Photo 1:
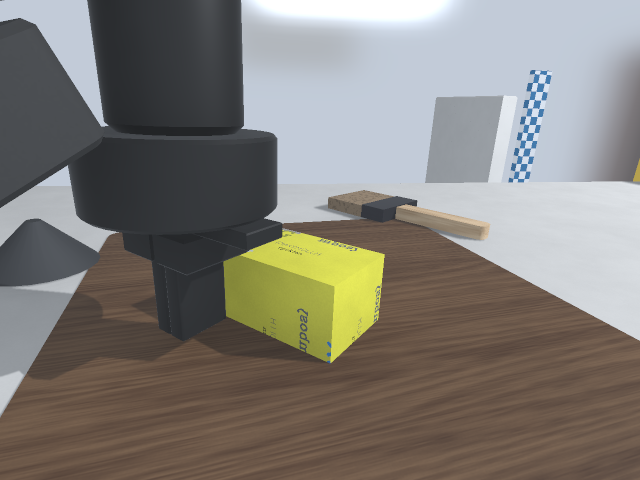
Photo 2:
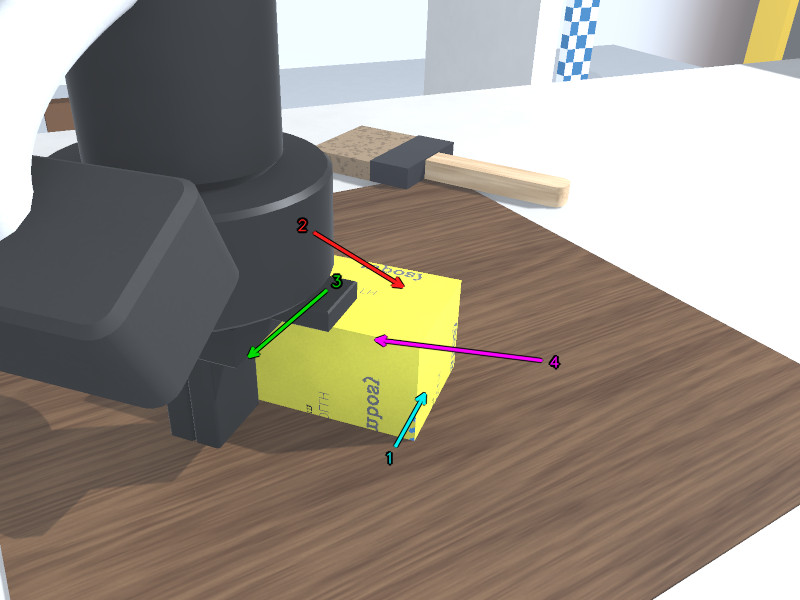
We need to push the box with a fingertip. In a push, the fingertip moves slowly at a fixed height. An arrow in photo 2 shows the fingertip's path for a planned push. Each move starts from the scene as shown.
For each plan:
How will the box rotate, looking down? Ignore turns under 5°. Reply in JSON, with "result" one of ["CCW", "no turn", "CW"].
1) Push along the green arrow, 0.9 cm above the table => {"result": "CCW"}
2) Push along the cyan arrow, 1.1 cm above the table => {"result": "CCW"}
